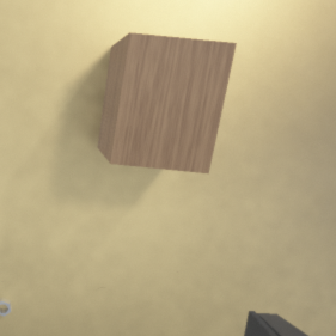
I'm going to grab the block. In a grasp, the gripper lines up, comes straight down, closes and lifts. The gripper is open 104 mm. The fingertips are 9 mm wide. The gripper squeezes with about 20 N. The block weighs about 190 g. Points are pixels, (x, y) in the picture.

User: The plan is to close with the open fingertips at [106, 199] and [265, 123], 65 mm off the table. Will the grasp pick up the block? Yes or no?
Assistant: No
